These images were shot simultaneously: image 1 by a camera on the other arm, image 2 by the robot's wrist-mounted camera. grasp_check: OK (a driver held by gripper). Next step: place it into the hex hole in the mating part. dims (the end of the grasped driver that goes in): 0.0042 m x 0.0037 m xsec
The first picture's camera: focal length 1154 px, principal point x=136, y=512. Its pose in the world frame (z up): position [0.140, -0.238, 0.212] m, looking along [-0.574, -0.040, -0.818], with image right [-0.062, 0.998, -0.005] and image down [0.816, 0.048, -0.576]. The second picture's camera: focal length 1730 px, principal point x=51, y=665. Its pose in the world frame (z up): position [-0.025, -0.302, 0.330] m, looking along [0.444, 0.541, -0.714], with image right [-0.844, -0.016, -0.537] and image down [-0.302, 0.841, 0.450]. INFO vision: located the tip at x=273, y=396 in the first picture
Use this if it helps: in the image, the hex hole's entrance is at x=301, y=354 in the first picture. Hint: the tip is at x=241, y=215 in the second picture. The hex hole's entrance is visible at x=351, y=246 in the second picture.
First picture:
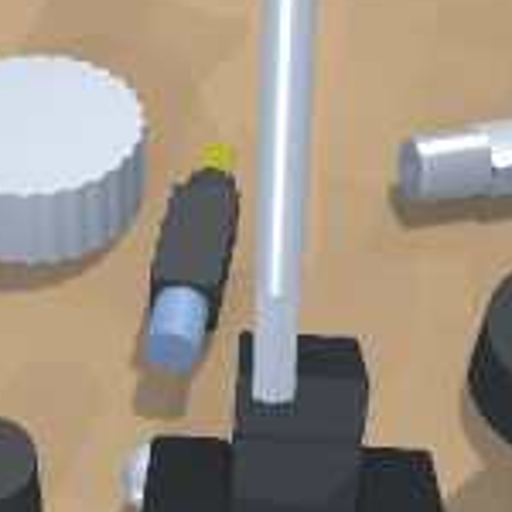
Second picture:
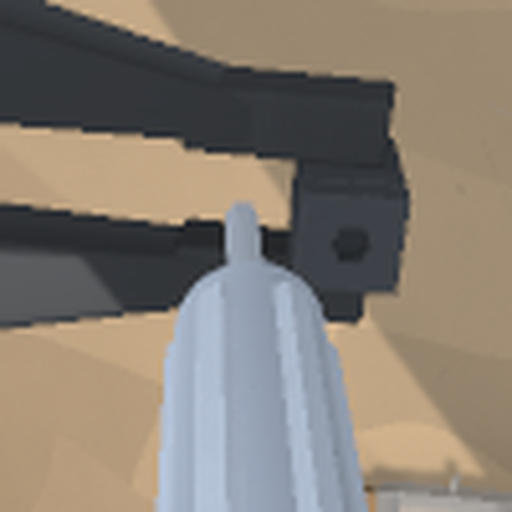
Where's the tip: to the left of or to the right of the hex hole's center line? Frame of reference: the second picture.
Left
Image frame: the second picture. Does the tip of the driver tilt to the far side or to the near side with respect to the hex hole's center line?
Far side
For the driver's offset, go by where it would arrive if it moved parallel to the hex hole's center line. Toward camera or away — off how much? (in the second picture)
6.1 mm toward the camera.
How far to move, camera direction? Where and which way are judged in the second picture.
6.1 mm away from the camera.
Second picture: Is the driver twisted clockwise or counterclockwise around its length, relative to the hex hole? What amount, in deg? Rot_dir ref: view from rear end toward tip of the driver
Can't tell exactly from this view: somewhere between 26° clockwise and 10° counterclockwise. A closer look or another angle would help.
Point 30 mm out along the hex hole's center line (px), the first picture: x=332, y=38
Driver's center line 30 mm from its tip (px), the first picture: x=288, y=41
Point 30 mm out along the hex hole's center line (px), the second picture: x=366, y=333
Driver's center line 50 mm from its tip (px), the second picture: x=250, y=352
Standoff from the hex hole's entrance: 0.9 mm
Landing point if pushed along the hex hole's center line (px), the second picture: x=241, y=213
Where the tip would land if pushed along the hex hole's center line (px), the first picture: x=272, y=406
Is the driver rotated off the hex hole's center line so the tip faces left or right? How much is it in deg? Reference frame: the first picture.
Right, 2°
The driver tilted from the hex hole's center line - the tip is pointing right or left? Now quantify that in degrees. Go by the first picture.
Right, 2°
